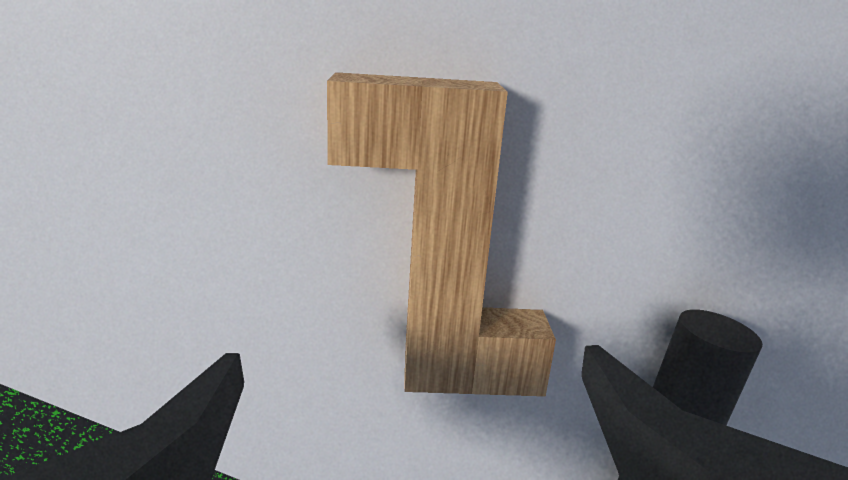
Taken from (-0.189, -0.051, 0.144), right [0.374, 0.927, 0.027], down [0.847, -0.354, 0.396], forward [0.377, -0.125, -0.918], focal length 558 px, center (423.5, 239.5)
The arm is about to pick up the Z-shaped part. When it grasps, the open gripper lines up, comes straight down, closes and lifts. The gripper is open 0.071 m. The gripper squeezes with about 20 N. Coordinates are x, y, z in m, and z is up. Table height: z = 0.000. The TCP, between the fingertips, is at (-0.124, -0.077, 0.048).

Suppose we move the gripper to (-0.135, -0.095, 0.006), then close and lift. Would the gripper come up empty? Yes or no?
Yes
